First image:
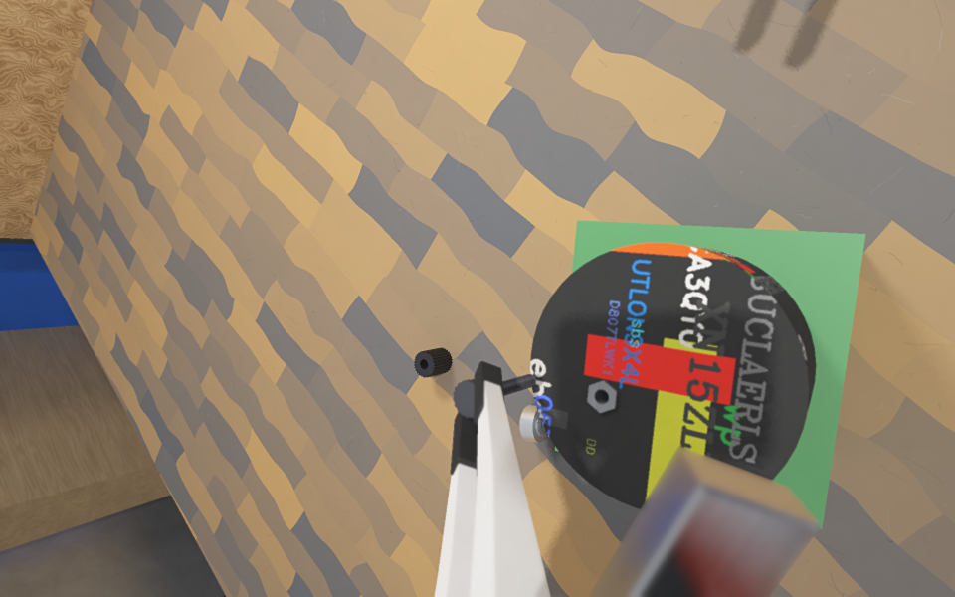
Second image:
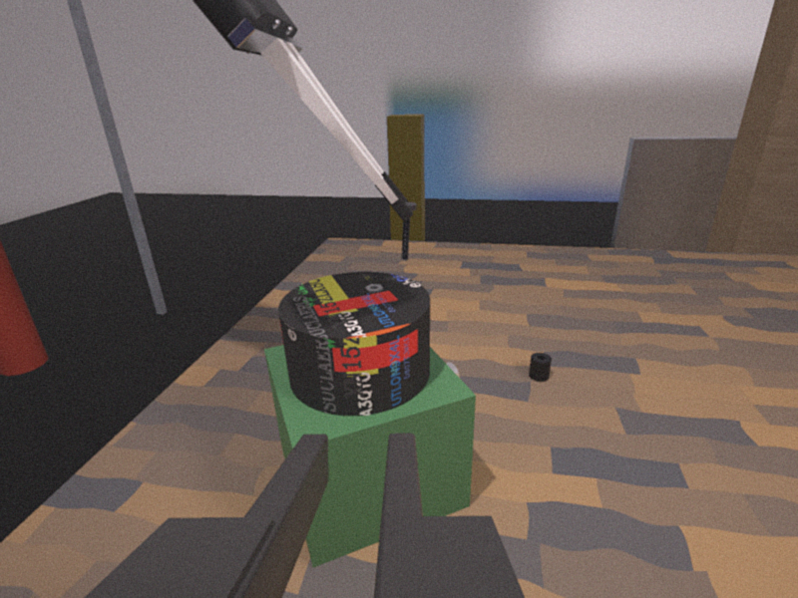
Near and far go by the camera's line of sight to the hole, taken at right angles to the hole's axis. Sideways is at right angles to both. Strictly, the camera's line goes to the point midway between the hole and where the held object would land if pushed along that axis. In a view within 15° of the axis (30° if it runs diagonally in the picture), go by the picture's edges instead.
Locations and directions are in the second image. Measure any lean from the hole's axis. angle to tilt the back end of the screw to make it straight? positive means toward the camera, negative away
+2°

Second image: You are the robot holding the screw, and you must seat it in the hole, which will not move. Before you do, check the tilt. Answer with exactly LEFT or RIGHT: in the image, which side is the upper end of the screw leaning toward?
RIGHT

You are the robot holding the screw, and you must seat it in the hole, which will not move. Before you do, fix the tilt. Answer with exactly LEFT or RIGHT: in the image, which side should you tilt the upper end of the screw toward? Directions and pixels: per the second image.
LEFT

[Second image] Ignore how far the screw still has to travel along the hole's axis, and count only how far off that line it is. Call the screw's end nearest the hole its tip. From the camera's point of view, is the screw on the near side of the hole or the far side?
The far side.

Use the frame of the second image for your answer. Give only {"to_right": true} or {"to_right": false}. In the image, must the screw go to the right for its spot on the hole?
{"to_right": false}

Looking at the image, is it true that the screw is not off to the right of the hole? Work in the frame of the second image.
No
